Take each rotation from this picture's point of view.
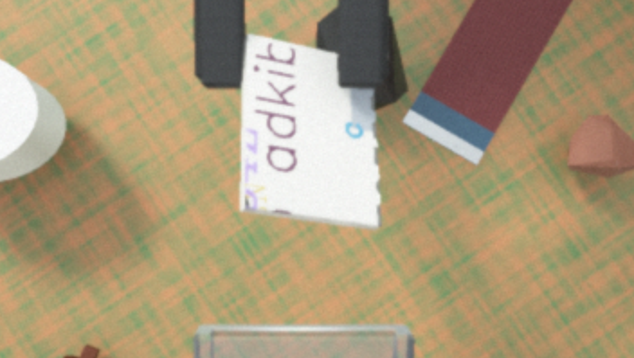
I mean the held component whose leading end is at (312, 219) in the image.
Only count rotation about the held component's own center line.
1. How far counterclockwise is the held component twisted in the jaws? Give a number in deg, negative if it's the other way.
-22
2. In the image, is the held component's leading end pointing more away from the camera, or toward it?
Toward
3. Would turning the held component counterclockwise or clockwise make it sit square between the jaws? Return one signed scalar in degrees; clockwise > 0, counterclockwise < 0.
-22
